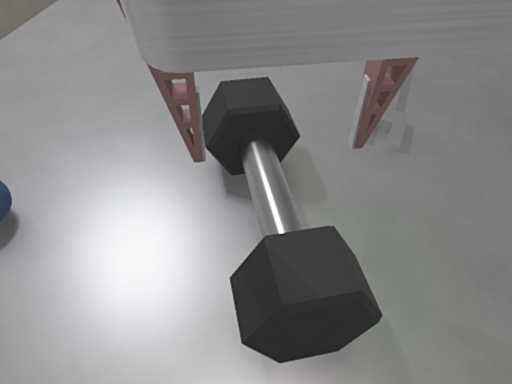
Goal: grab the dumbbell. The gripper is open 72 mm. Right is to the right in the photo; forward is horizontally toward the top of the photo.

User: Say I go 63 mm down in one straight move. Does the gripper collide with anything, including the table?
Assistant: No
